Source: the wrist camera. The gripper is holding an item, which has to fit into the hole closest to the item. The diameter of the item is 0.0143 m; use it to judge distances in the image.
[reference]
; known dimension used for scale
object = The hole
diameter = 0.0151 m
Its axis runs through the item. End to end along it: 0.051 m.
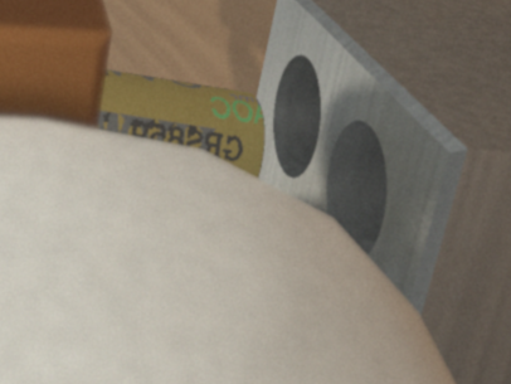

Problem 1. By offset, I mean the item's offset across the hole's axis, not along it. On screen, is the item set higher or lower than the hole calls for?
lower
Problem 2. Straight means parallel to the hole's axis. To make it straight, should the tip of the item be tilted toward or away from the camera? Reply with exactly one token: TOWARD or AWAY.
TOWARD
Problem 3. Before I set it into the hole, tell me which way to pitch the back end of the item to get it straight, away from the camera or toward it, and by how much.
Away from the camera by 2°
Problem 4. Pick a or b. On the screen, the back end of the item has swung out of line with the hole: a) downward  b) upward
b
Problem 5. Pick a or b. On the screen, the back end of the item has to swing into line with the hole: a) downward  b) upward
a
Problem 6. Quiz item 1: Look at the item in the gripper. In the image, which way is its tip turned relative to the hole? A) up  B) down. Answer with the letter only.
B
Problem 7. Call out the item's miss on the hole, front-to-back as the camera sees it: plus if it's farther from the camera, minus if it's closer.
-2 mm
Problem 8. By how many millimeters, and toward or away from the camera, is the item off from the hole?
2 mm toward the camera.
